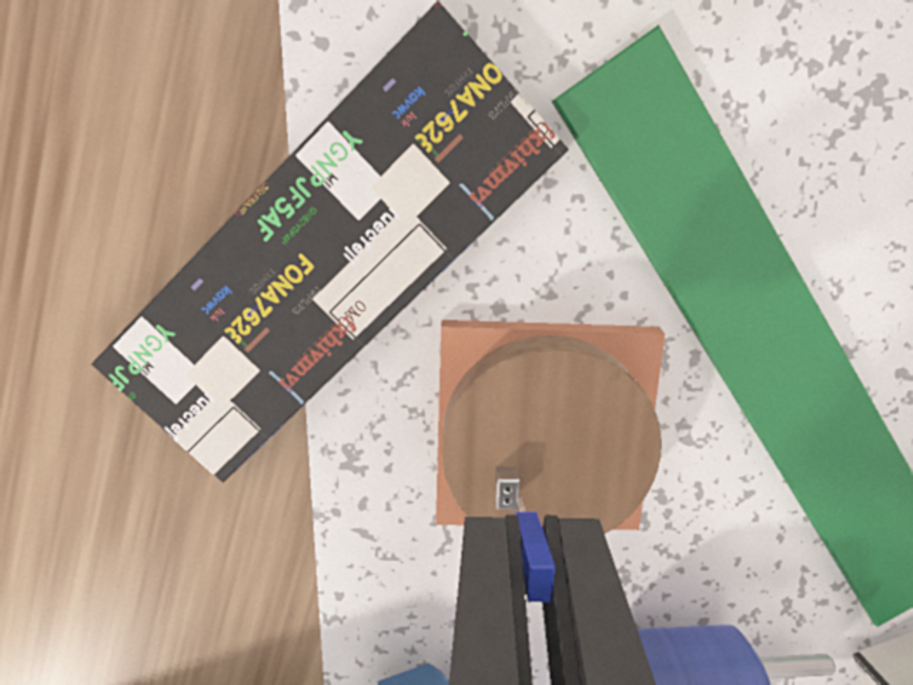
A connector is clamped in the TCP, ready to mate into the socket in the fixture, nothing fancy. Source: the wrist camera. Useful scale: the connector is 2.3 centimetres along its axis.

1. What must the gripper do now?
Swing the connector's tail end 2.6° to the left, pivoting on its tip. Move the connector 1.8 mm to the left and 4.7 mm away from the viewer. Then push it straight in.
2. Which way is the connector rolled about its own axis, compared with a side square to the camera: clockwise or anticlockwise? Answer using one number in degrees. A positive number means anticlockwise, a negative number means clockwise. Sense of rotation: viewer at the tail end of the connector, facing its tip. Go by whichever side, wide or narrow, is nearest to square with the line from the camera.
-16.6
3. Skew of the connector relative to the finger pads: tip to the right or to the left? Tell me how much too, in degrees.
Left, 2.2°
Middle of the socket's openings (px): (507, 495)
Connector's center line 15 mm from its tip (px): (532, 554)
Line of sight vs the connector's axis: 29.8°
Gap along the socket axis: 12.2 mm
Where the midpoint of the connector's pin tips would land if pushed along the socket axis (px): (512, 473)
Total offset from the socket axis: 5.0 mm
